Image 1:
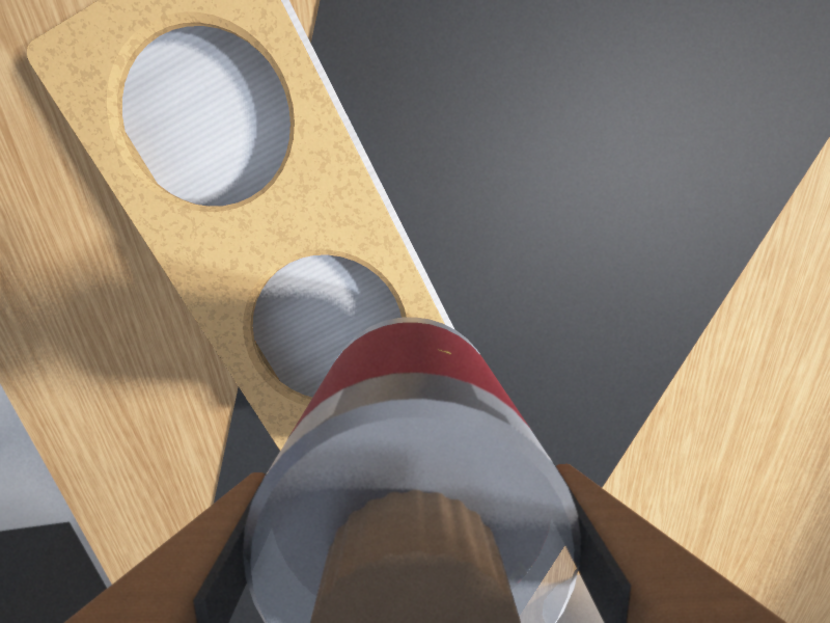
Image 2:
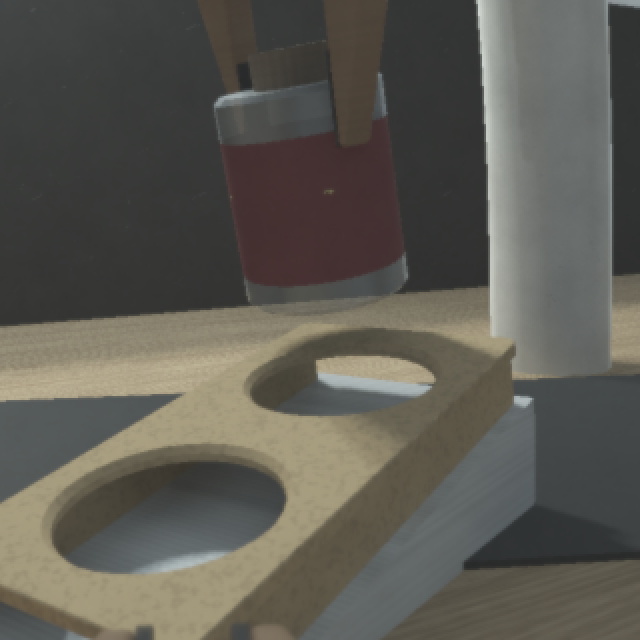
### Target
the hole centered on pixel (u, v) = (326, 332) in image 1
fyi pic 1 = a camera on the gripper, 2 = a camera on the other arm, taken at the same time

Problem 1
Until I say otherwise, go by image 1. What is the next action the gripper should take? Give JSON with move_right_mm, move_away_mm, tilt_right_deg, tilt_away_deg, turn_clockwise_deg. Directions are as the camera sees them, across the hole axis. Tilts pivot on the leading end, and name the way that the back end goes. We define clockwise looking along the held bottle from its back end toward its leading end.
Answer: {"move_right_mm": -35.0, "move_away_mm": -7.3, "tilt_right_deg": 1, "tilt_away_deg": 2, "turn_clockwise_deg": 0}

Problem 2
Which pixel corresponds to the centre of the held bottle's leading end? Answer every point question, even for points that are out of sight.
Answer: (409, 395)

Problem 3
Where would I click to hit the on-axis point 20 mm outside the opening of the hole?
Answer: (313, 348)

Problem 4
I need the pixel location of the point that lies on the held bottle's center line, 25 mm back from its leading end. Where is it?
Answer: (410, 430)

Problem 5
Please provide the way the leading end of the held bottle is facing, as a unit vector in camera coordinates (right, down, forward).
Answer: [-0.02, -0.17, 0.99]

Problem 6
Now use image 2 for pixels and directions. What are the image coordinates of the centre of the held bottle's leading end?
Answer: (327, 290)

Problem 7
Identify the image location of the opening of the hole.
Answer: (340, 375)

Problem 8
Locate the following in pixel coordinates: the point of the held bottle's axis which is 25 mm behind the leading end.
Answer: (316, 221)

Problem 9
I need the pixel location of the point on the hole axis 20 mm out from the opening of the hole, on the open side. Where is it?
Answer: (332, 314)

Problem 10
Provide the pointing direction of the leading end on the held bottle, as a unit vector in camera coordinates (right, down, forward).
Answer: [0.18, 0.95, 0.25]

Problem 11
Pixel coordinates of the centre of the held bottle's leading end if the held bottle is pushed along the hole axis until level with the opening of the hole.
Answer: (333, 339)

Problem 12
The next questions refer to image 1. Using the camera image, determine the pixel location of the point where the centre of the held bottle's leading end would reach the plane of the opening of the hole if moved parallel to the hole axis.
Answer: (409, 376)
